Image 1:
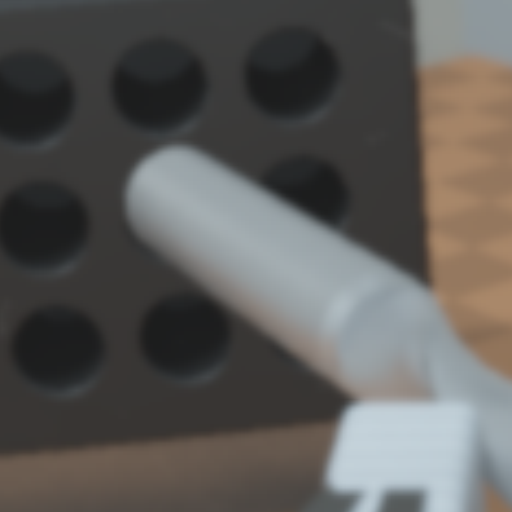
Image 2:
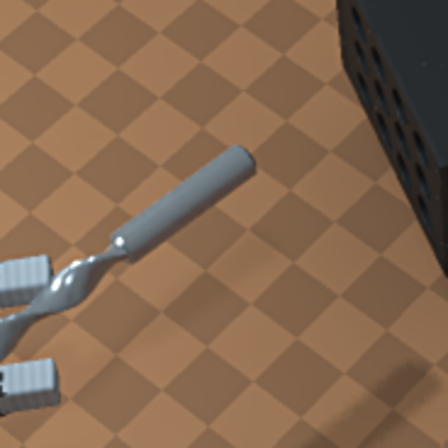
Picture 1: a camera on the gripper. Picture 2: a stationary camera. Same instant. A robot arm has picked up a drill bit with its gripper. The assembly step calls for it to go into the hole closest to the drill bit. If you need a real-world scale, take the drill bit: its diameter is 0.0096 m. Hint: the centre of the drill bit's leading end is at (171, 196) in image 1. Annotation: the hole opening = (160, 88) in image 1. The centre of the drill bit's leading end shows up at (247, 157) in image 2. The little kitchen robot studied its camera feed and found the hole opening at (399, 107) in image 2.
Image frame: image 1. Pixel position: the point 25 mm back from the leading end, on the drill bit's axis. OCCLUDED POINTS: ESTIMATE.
(290, 276)

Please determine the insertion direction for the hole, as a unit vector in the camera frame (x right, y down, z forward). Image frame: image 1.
[-0.25, -0.19, 0.95]

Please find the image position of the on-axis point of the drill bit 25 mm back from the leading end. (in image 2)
(170, 214)

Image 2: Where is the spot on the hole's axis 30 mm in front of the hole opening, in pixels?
(291, 145)

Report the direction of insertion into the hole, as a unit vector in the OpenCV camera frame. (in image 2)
[0.91, -0.31, 0.27]

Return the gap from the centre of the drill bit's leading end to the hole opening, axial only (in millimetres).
42

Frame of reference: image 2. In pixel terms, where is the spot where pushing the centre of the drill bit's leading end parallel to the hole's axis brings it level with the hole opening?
(399, 104)

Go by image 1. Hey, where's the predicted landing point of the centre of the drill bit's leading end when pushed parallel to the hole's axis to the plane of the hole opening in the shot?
(158, 76)

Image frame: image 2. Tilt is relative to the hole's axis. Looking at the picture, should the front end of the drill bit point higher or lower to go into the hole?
lower

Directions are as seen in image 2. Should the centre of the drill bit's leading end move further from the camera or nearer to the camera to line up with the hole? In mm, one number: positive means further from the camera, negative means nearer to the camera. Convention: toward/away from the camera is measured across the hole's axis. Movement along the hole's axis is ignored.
+1

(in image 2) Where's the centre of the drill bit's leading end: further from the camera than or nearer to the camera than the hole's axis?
Nearer

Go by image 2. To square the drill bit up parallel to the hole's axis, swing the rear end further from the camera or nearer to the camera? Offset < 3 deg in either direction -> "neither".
Further

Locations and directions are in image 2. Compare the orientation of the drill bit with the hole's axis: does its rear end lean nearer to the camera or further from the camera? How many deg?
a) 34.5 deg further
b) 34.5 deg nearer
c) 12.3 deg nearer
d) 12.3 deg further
c

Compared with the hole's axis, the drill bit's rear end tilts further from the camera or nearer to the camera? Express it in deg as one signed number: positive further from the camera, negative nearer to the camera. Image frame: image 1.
-0.4
